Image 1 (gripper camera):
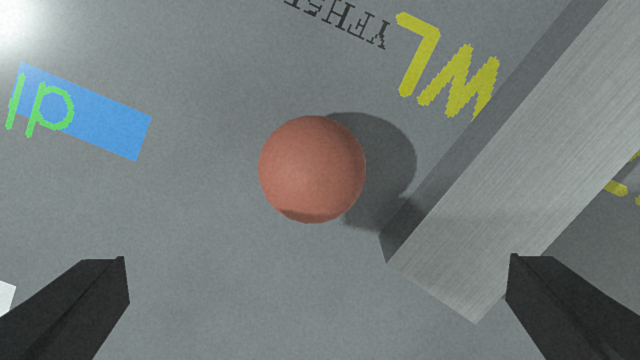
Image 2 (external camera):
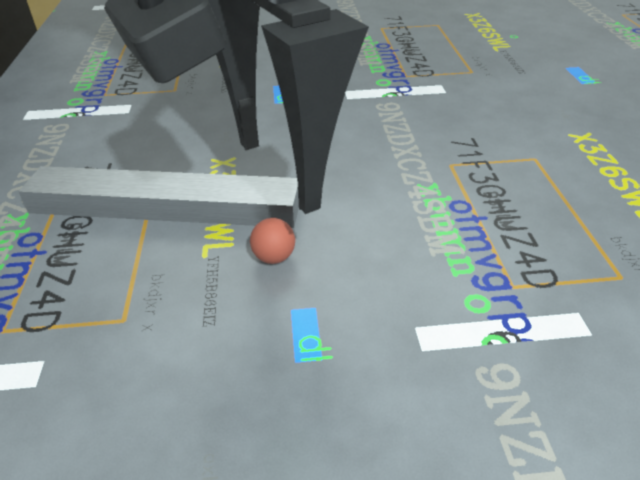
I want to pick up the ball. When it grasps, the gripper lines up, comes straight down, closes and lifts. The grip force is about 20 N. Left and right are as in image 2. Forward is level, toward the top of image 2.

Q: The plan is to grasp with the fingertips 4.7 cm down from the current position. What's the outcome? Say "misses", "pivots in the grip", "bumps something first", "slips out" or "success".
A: bumps something first
